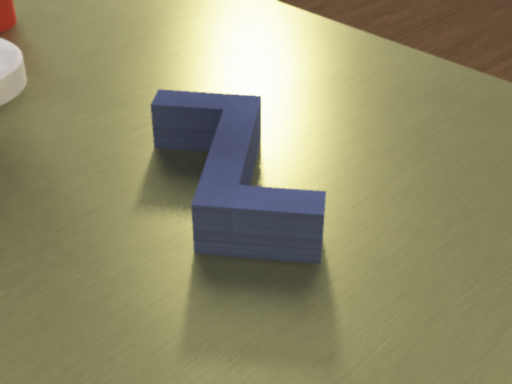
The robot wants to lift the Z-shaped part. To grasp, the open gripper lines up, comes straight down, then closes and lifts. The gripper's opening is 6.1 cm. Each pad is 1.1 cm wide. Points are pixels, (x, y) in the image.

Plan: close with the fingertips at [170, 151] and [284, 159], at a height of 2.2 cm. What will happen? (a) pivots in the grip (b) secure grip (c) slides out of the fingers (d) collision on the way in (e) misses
b
